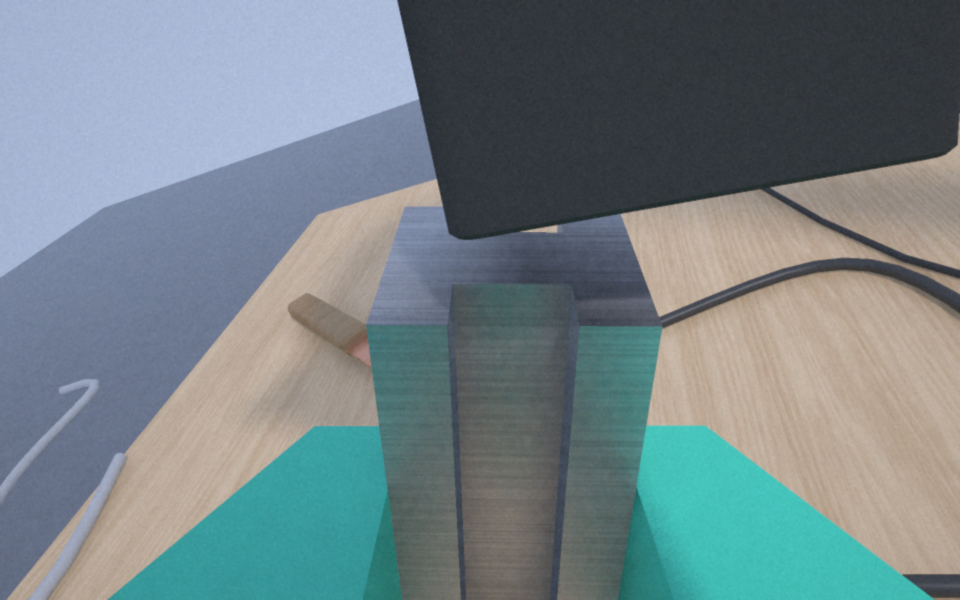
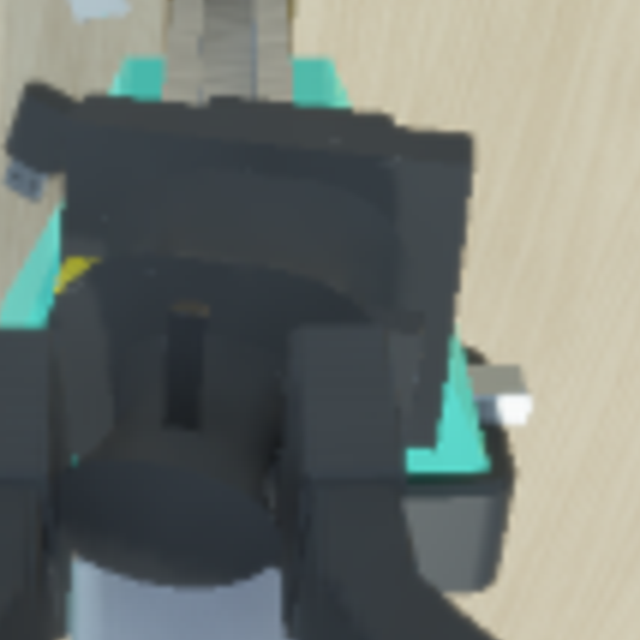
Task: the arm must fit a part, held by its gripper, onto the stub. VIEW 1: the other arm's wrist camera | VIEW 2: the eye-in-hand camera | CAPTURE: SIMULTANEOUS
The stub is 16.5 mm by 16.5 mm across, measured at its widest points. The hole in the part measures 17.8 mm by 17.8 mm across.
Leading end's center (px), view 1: (649, 161)
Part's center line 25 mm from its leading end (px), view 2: (259, 280)
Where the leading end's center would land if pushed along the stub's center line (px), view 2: (292, 164)
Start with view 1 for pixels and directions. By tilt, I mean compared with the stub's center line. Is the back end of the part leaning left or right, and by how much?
Left, 12°
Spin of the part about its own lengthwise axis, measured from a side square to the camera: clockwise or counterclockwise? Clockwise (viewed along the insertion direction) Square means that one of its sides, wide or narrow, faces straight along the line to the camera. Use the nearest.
Counterclockwise
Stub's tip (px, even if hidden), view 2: (226, 166)
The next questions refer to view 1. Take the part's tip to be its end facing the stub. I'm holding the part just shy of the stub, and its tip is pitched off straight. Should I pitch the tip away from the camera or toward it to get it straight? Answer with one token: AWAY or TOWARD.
AWAY
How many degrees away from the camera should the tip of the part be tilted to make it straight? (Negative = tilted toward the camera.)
10°
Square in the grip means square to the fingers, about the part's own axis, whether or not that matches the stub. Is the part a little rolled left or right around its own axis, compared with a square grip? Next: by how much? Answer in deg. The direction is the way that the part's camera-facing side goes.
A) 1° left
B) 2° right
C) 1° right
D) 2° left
D
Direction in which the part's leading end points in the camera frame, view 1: [0.20, 0.92, 0.34]
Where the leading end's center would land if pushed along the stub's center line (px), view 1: (637, 253)
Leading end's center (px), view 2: (294, 192)
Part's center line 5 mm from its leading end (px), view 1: (640, 77)
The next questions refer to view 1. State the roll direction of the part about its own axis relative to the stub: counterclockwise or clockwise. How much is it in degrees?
0°
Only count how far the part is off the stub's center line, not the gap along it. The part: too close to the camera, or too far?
Too far
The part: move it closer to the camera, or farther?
Closer
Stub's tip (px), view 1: (511, 256)
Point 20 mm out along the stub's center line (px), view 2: (224, 260)
